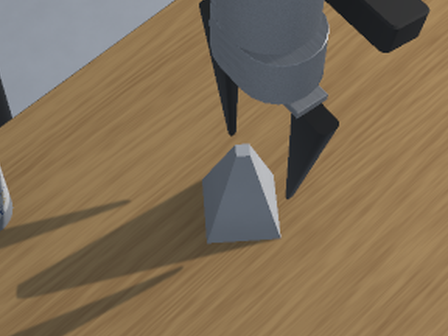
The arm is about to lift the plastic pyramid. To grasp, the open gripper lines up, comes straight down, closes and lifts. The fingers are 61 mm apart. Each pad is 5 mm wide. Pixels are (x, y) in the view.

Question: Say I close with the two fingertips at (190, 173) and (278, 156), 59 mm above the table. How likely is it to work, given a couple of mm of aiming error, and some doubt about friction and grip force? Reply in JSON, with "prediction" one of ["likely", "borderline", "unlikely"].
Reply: {"prediction": "likely"}
